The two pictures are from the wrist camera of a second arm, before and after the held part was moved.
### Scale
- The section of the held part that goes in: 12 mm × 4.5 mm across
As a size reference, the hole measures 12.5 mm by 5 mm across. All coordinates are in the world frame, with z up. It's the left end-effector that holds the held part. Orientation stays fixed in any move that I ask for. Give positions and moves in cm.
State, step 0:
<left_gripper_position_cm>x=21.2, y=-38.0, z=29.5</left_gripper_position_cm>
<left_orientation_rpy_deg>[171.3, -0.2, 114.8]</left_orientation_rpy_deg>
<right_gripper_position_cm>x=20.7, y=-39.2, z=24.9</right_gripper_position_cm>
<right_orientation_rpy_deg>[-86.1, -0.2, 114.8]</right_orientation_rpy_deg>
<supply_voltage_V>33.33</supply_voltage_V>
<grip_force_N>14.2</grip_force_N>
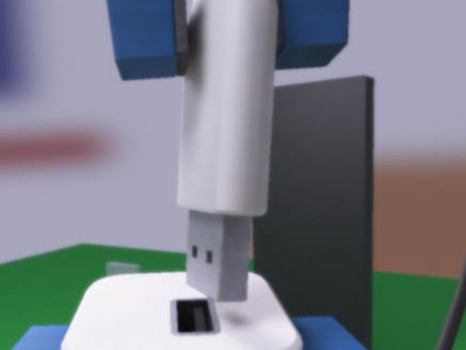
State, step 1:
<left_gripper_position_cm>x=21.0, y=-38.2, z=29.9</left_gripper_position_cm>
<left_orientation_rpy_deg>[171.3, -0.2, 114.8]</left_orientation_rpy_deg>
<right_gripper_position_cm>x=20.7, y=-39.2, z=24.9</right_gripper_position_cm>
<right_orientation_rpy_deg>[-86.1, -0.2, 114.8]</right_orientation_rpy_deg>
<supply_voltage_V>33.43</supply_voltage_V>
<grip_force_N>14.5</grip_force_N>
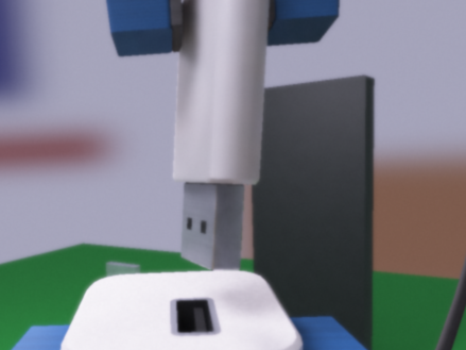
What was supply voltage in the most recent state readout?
33.43 V
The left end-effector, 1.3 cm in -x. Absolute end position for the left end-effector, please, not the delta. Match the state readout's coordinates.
x=19.7, y=-38.2, z=29.9
